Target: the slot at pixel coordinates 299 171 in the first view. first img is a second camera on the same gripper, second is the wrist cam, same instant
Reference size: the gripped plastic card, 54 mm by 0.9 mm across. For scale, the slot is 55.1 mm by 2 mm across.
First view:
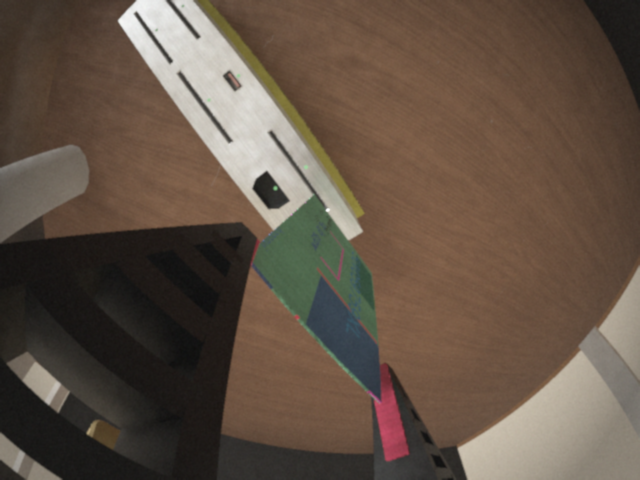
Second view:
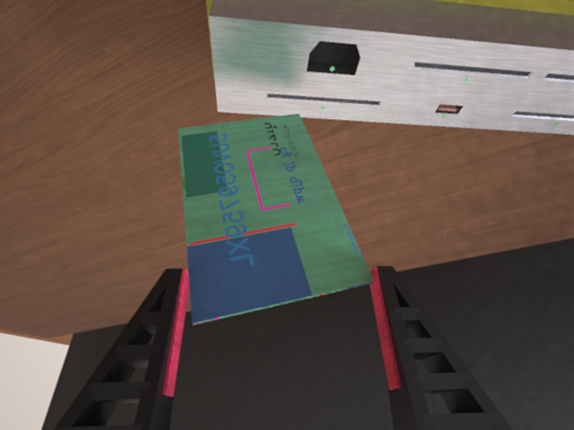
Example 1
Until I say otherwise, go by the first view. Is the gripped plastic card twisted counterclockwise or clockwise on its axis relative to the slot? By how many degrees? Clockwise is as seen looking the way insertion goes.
4° counterclockwise
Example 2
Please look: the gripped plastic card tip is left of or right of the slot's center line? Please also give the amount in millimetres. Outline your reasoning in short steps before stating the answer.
Tip at (343, 235), slot at (299, 171)
Gap along the axis ≈ 16.2 mm
Pushed straight in, it lands at (340, 223)
Its miss has a component of 34.6 px right
Scale that way ≈ 1.76 px/mm
Offset = 34.6 / 1.76 = 19.7 mm
Final answer: 19.7 mm right
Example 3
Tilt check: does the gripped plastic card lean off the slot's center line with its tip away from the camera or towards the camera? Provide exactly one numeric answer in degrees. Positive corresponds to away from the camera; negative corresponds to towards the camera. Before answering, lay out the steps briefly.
If it were straight, the gripped plastic card would be seen about 26° from end-on
It's seen about 18° from end-on
Its rear end leans 26 - 18 = 8° towards the camera, so its tip points away from the camera
Final answer: 8
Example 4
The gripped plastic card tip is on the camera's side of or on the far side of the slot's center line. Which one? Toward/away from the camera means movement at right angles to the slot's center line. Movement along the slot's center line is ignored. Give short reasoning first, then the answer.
The first view: tip at (343, 235), slot at (299, 171)
The second view: tip at (240, 121), slot at (324, 100)
Let g be the gap along the axis, d the offset away from the first view's camera, and s the offset to the right in the first view
s ≈ 19.7 mm
In the first view it looks 27.5 mm out along the axis: 0.19 g + 0.92 d - 0.35 s = 27.5
In the second view it looks 1.3 mm out along the axis: 0.6 g - 0.57 d + 0.56 s = 1.3
Solving: g = 16.1 mm, d = 34.1 mm
Final answer: far side
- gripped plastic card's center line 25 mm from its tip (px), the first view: (341, 252)
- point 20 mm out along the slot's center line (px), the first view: (297, 179)
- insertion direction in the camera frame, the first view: [-0.03, -0.44, 0.90]
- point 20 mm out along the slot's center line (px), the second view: (328, 128)
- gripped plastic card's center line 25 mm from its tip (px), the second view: (250, 159)
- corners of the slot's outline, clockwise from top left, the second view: (268, 94), (379, 102), (378, 105), (268, 98)
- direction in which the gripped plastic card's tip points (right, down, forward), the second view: [-0.24, -0.78, 0.57]
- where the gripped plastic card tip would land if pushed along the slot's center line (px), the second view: (242, 98)
